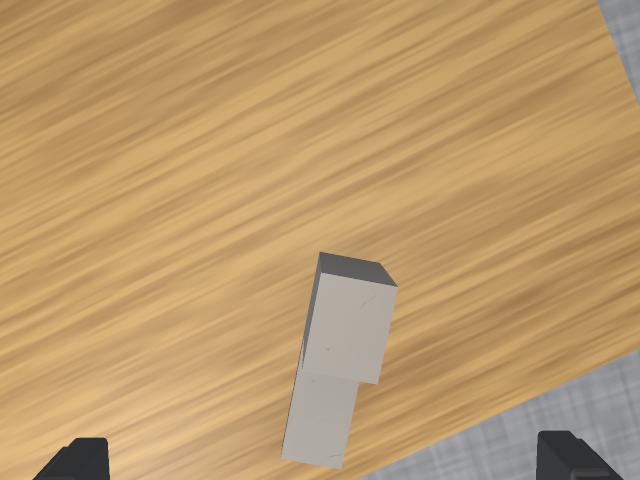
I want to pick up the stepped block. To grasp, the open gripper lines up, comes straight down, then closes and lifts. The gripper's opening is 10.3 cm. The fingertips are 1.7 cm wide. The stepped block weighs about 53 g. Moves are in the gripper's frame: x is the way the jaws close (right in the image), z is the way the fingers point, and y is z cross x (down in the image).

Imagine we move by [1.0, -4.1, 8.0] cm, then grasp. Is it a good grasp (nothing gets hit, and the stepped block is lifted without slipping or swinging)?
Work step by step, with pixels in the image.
Open fingertips: [211, 257] and [479, 254]
Their height above the table: 2.1 cm
Way in: clear.
The fingers overlap it by 2.9 cm from their tips.
Width at the pads: 2.6 cm
Once gripped, the pads press on it about 5° from head-on.
Weight: about 53 g
Center of mass: [339, 335], 2.7 cm horizontally from the middle of where it's gripped
The pads can hold that.
Answer: Yes

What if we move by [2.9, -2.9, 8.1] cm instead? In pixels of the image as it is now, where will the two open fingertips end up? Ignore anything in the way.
[260, 286] and [525, 283]

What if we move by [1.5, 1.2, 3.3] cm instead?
[202, 450] and [537, 445]

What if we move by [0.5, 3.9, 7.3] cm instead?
[201, 463] and [467, 459]
